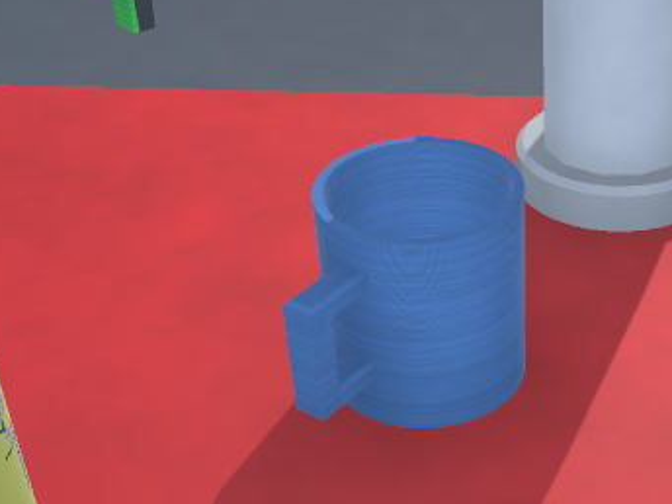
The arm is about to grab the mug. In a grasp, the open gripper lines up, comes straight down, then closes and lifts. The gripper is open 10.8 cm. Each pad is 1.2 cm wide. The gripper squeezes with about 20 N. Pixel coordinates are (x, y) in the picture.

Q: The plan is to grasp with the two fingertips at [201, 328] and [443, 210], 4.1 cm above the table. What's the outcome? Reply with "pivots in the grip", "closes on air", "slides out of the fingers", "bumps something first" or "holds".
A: slides out of the fingers
